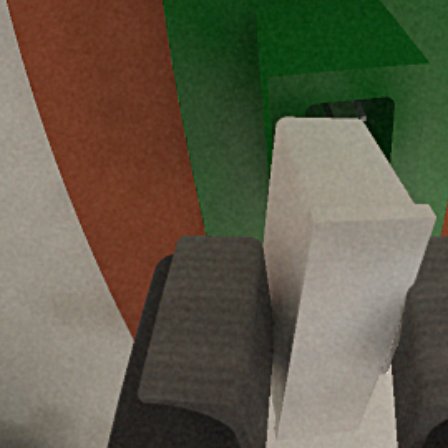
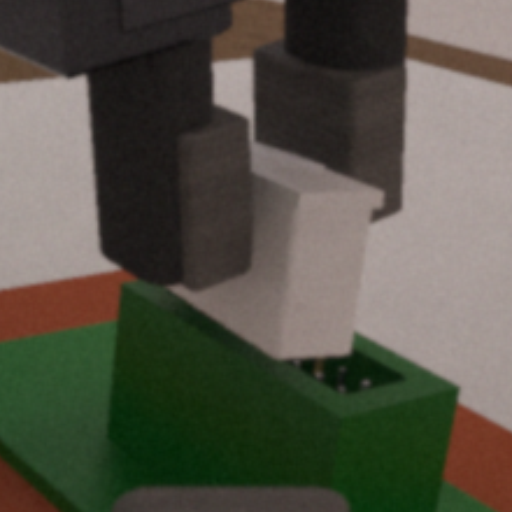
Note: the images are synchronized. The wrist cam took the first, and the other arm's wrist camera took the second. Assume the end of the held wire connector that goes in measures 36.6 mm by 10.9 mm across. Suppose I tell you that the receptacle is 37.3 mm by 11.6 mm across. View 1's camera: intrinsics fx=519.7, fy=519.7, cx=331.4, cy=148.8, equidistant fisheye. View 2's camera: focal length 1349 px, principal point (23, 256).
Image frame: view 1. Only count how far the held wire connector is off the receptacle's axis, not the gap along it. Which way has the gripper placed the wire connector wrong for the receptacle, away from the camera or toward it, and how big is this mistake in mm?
Toward the camera, 1.6 mm.

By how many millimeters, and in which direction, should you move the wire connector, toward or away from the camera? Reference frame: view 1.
1.6 mm away from the camera

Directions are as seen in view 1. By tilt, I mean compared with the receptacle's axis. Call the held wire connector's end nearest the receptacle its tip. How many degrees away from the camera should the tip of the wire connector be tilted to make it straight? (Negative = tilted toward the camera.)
-3.2°

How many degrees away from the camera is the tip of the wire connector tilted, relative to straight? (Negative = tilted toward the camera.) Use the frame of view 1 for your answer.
3.2°

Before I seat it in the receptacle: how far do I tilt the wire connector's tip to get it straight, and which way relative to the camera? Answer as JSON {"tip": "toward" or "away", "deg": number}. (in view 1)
{"tip": "toward", "deg": 3.2}

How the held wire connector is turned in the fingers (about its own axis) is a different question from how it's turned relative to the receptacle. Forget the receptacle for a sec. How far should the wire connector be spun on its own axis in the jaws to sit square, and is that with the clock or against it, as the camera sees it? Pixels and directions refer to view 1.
9.1 degrees against the clock

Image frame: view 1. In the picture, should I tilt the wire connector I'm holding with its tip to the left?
No

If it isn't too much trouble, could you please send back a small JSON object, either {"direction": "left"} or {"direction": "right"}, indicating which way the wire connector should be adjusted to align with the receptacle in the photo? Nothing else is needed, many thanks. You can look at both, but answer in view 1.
{"direction": "right"}

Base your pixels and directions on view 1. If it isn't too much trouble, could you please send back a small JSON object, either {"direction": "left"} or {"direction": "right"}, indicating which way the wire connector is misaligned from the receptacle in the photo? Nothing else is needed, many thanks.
{"direction": "left"}

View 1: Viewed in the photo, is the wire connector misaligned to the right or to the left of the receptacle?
Left

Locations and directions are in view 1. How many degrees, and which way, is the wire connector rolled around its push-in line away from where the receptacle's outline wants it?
10.1° clockwise.

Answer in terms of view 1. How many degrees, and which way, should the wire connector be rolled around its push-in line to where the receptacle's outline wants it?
10.1° counterclockwise.
